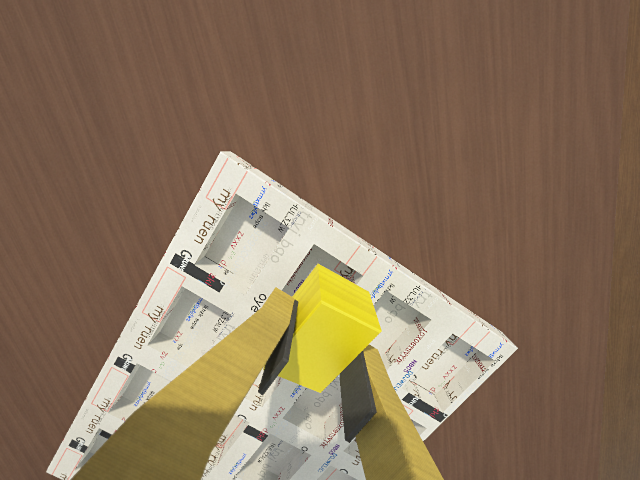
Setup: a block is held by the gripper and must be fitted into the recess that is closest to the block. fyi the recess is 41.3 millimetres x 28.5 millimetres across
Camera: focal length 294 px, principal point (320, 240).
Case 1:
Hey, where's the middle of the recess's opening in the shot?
(315, 292)

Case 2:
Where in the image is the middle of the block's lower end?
(318, 308)

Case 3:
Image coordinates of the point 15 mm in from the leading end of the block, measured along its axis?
(319, 333)

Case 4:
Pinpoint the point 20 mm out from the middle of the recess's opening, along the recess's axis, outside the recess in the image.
(313, 313)

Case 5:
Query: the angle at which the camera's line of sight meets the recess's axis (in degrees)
26 deg

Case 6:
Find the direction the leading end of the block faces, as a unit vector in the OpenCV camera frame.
[-0.05, -0.45, 0.89]

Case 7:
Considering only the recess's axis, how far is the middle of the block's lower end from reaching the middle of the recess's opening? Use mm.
13.6 mm

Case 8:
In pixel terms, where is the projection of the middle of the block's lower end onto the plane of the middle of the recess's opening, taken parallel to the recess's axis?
(318, 294)

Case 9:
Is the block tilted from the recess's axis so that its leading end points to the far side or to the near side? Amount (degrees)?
near side, 11 deg

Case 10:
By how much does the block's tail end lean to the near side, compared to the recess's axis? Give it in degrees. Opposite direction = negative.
-11

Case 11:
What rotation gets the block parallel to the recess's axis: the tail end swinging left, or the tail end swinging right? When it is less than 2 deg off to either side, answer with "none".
left

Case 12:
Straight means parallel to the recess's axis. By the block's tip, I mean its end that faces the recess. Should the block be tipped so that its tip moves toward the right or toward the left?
Its tip should move toward the right.

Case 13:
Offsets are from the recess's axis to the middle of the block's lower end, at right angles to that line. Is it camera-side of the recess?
No.

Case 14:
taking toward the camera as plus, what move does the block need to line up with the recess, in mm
+0.8 mm
